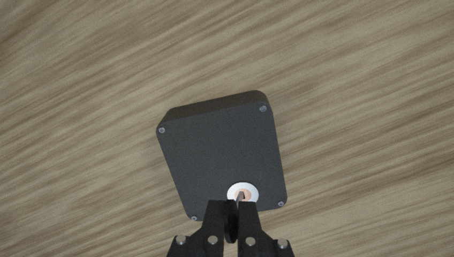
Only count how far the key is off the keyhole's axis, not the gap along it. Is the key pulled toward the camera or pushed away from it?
pulled

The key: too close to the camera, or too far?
Too close

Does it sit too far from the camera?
No.

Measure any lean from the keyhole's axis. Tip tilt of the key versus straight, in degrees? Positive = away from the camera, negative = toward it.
+11°

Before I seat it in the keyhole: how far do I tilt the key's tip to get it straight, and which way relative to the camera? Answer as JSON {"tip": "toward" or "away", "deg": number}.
{"tip": "toward", "deg": 11}

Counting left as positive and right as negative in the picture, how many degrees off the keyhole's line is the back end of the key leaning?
12°
